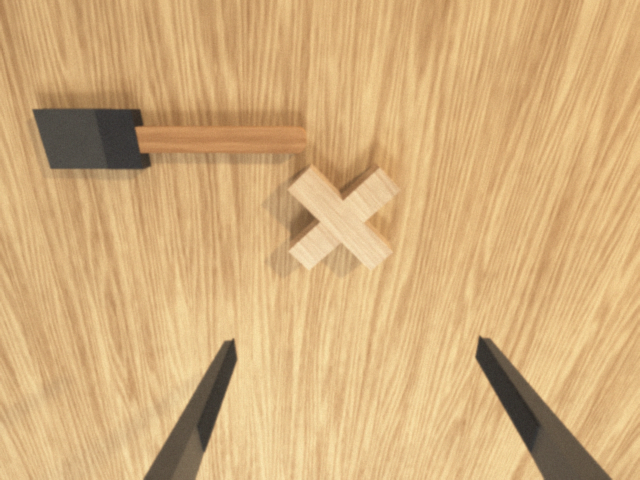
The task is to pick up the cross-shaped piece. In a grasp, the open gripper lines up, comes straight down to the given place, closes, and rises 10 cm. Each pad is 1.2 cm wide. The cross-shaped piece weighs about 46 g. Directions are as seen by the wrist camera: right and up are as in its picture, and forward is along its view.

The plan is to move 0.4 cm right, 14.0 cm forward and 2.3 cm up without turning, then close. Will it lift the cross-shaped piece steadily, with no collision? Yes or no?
No
